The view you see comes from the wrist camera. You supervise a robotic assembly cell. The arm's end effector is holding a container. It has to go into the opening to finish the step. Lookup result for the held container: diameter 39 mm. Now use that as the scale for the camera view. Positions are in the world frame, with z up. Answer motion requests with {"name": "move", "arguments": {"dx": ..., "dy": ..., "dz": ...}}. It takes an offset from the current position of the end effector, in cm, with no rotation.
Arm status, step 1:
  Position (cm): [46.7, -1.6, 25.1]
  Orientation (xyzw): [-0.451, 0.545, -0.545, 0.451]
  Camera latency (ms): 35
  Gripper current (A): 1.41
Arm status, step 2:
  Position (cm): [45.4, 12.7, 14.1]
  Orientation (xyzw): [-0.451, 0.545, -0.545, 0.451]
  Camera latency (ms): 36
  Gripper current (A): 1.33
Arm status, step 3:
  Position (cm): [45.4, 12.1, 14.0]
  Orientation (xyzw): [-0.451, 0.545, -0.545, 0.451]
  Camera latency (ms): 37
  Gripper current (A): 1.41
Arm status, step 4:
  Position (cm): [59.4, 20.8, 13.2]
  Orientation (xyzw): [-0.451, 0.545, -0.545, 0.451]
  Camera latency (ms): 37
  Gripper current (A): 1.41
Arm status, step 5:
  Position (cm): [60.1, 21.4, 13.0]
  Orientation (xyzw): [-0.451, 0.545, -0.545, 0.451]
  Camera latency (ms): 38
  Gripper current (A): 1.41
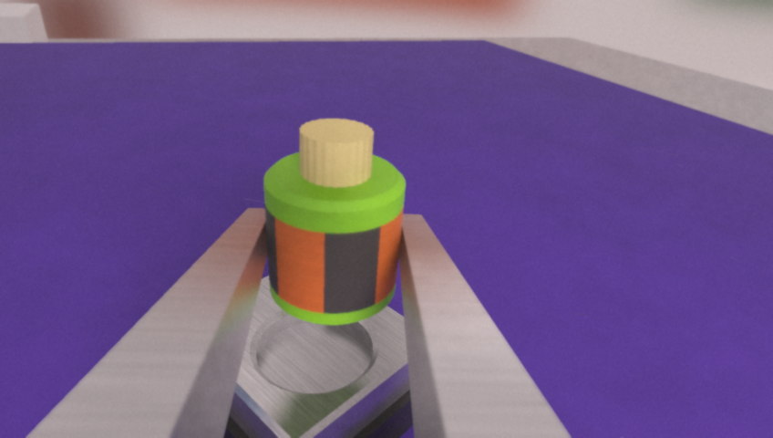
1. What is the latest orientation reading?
[-0.451, 0.545, -0.545, 0.451]

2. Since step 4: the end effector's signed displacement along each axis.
[0.7, 0.6, -0.2]

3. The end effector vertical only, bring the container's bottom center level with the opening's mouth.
{"name": "move", "arguments": {"dx": 0.0, "dy": 0.0, "dz": -2.9}}

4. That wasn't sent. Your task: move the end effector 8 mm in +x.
{"name": "move", "arguments": {"dx": 0.8, "dy": 0.0, "dz": 0.0}}
